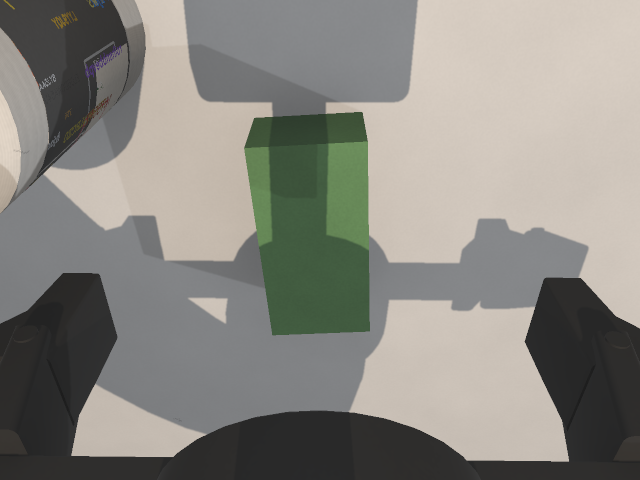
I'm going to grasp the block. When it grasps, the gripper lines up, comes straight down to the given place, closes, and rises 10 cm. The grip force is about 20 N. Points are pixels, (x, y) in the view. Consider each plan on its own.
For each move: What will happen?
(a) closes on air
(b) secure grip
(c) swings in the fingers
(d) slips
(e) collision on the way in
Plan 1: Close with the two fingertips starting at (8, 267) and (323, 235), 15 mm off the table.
e
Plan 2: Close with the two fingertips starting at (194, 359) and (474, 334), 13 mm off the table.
a
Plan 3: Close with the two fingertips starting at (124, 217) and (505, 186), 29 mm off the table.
a
